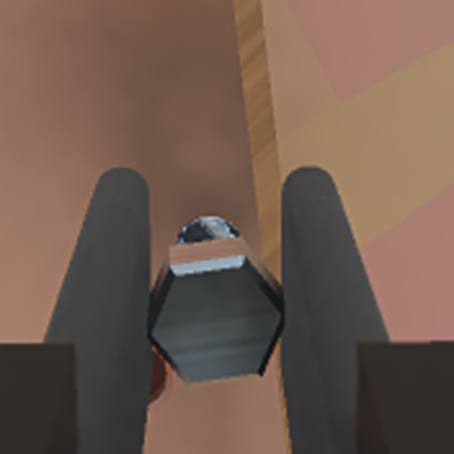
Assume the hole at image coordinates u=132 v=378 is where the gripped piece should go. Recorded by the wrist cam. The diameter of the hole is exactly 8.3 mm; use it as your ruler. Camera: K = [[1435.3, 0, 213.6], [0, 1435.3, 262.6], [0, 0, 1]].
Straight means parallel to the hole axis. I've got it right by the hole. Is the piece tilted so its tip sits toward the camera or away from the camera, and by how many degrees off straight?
Tip away from the camera, 3°
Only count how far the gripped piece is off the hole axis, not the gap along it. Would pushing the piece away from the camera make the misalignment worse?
No
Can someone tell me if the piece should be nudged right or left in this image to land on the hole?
It should be nudged left.
